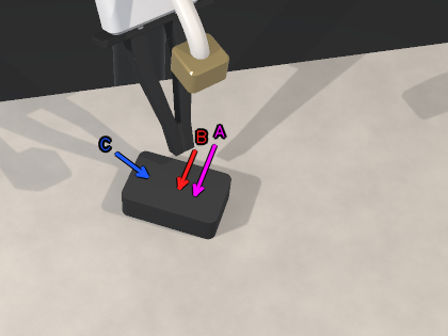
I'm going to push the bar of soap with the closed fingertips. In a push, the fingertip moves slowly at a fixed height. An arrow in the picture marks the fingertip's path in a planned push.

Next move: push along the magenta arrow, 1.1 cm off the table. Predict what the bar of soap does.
It slides, and turns clockwise by about 25° (seen from above).
